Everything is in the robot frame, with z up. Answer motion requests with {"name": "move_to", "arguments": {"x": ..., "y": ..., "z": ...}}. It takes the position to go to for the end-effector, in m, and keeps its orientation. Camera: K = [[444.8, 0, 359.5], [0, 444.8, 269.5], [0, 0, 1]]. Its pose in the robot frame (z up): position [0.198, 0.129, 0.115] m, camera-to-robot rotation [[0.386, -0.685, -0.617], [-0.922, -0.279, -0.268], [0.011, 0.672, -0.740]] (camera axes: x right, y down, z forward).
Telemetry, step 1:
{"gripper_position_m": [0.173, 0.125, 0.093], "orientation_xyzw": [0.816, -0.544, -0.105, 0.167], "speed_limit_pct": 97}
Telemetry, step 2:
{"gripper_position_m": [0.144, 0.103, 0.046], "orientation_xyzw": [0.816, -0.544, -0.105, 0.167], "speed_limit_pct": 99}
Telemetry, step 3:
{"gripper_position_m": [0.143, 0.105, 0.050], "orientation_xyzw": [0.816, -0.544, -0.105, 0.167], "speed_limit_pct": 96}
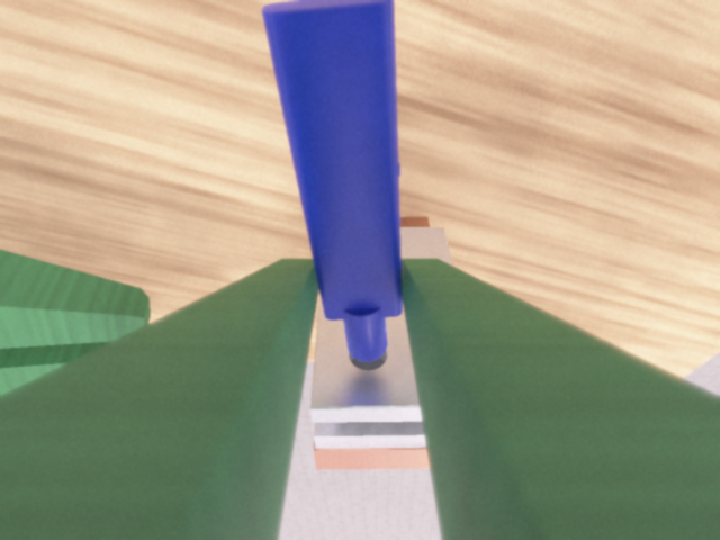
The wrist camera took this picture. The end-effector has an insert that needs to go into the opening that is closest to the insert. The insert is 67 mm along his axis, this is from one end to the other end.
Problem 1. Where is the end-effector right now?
[0.143, 0.105, 0.050]
